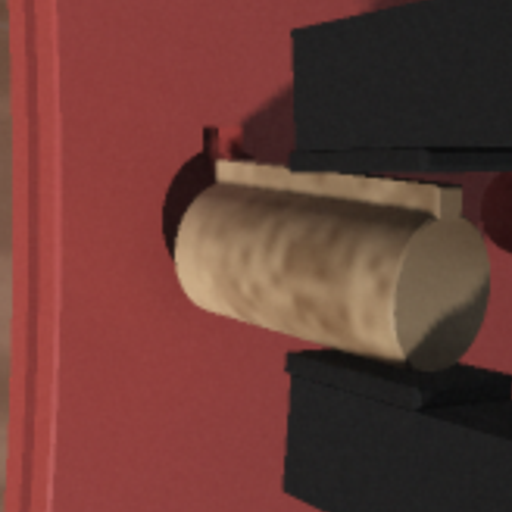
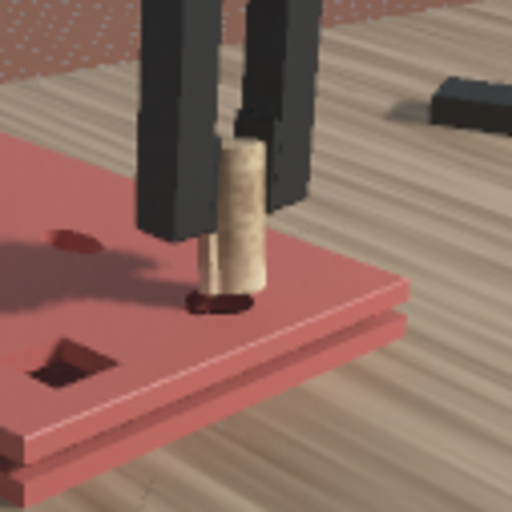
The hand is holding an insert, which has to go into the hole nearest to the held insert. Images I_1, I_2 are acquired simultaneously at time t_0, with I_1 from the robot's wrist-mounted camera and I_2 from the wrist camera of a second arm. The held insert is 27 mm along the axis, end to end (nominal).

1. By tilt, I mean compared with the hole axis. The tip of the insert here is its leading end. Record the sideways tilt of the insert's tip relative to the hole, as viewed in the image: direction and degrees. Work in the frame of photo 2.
Right, 4°
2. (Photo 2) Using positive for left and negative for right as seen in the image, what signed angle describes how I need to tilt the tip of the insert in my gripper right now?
4°
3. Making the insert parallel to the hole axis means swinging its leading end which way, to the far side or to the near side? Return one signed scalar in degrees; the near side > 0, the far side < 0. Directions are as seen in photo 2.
-10
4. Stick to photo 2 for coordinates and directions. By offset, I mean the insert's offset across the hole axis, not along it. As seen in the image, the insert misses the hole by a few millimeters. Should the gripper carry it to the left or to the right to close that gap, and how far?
To the left, 2.4 mm
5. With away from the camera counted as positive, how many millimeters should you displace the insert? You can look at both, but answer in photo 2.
-1.1 mm
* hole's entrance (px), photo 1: (223, 218)
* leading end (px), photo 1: (224, 246)
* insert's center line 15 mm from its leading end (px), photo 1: (335, 270)
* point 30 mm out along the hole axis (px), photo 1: (418, 231)
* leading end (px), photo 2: (233, 288)
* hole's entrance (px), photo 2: (219, 300)
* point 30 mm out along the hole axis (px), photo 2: (228, 146)
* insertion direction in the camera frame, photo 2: [-0.06, 0.92, 0.39]
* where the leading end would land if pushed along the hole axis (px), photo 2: (233, 299)
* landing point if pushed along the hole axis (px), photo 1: (213, 245)
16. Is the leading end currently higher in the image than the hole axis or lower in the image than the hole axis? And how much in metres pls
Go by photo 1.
lower, 0.0026 m
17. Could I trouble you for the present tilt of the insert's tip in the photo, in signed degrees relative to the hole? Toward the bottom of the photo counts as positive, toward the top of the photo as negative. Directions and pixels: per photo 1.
-4°
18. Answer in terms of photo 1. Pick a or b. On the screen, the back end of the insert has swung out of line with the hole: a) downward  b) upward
a
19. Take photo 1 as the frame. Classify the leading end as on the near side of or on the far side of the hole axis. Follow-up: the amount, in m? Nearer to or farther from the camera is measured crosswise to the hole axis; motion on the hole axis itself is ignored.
near side, 0.0008 m
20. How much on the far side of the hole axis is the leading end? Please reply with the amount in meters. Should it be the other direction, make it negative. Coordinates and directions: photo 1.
-0.0008
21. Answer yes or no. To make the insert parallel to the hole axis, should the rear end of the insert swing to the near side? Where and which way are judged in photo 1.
yes
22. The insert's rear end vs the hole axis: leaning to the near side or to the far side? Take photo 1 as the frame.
far side
